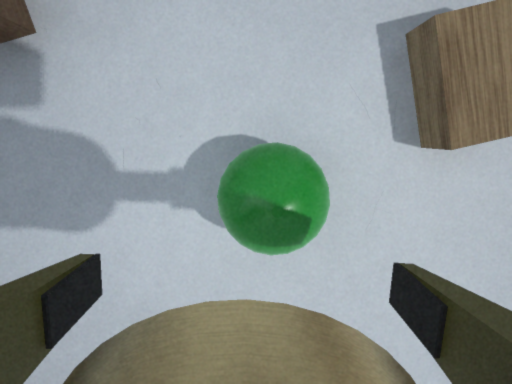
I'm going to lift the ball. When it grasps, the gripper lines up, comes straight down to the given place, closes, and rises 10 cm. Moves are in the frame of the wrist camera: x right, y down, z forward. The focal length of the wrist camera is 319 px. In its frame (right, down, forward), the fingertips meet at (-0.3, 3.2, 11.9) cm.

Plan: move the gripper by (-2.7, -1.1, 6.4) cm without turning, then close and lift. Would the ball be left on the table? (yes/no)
yes
